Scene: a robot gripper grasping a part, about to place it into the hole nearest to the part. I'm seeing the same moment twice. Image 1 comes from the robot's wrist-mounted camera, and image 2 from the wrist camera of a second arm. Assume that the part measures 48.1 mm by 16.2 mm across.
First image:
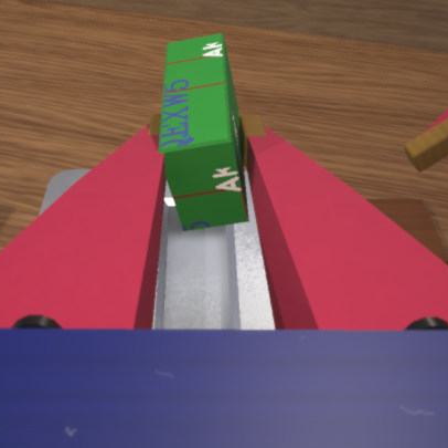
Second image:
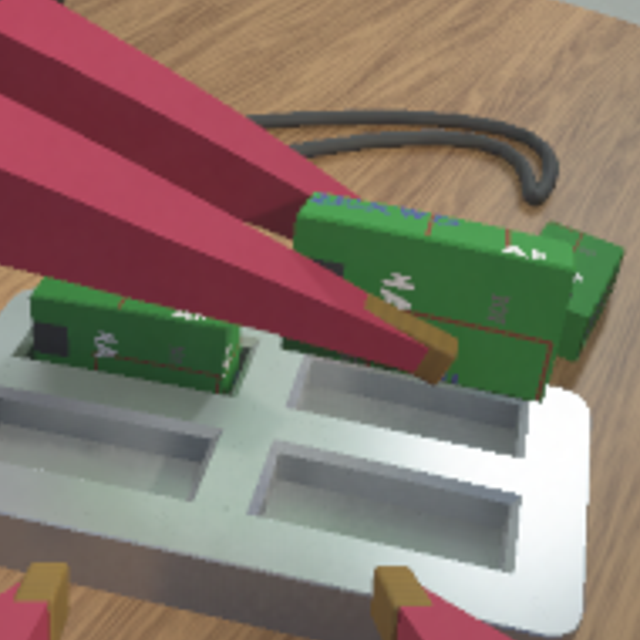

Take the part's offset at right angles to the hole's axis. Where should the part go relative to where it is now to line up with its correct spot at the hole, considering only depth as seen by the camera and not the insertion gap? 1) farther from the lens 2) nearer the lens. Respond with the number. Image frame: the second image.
1
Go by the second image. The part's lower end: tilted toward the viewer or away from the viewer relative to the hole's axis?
toward
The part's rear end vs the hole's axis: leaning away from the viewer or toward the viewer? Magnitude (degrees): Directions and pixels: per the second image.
13° away
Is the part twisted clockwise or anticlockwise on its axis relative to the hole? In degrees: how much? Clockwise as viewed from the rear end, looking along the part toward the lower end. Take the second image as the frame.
0°
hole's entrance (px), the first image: [197, 260]
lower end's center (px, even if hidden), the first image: [214, 163]
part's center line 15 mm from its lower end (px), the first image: [203, 120]
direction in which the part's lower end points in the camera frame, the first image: [0.20, 0.77, 0.61]
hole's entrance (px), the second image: [389, 503]
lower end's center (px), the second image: [415, 359]
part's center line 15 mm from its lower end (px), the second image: [429, 284]
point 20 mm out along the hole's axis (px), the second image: [403, 432]
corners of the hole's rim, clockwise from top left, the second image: [280, 446], [513, 498], [505, 565], [257, 509]
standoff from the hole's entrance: 41.0 mm
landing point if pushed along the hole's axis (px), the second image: [384, 515]
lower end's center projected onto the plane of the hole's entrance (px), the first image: [209, 261]
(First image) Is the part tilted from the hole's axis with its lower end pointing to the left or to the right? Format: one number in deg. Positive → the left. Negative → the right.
-13
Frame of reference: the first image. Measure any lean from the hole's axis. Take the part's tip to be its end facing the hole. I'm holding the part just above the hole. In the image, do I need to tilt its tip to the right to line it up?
No
